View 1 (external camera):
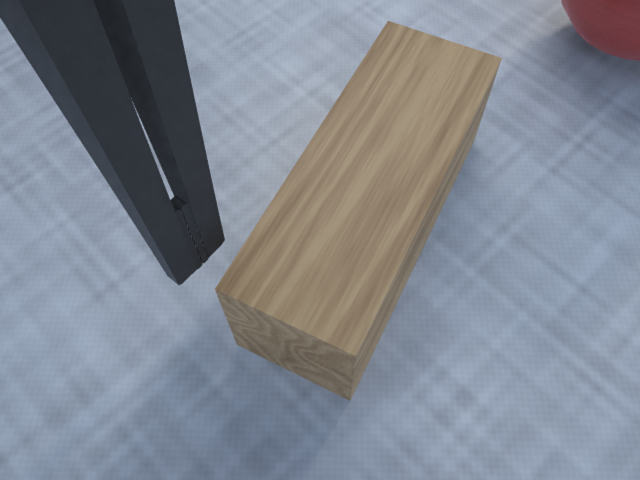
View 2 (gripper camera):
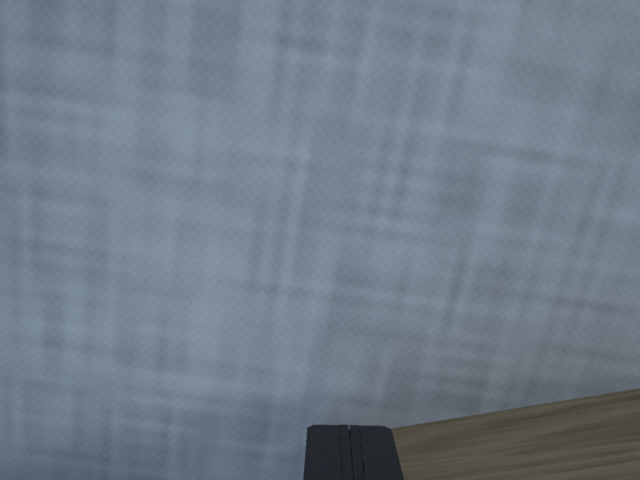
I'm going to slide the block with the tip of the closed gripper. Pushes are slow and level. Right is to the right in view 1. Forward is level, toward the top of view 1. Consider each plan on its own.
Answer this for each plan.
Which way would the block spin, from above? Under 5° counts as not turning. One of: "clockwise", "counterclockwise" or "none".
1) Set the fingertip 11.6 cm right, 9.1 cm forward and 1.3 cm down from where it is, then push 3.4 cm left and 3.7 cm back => none
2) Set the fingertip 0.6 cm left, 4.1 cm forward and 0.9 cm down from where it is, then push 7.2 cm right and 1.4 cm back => clockwise
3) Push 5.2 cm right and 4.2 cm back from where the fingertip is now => counterclockwise
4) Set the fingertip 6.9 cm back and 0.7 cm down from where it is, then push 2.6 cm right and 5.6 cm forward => none
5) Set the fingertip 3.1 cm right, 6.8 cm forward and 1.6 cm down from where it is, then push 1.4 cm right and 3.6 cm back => clockwise
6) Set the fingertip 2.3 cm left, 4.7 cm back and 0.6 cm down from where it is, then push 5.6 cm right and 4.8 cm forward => none
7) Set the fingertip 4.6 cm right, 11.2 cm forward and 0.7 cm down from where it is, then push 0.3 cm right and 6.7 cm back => clockwise
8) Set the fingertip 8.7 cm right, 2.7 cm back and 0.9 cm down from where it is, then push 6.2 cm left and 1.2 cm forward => clockwise
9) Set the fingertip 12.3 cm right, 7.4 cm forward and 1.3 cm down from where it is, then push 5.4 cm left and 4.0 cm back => counterclockwise
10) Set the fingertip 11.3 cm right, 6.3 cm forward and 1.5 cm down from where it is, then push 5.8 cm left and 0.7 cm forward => counterclockwise
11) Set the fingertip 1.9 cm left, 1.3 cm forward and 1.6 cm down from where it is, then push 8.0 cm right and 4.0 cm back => counterclockwise
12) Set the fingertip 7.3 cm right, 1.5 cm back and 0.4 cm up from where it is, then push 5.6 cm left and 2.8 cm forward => clockwise
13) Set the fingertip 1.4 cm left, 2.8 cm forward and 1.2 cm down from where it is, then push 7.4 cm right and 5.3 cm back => counterclockwise
